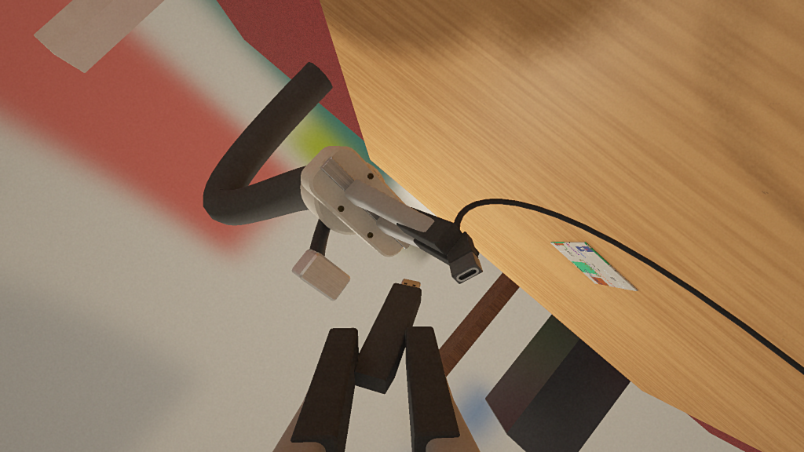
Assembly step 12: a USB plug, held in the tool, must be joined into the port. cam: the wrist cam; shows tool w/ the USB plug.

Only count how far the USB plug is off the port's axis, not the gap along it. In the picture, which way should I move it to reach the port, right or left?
right

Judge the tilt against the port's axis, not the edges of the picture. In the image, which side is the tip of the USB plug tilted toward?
Right

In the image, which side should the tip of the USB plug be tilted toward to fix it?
Left

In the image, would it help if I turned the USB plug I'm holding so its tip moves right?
No

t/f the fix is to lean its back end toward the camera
false

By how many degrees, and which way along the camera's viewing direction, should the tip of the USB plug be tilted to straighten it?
11° toward the camera

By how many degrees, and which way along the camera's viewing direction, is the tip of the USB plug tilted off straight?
11° away from the camera

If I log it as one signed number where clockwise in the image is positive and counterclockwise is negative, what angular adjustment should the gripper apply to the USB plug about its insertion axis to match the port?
-39°
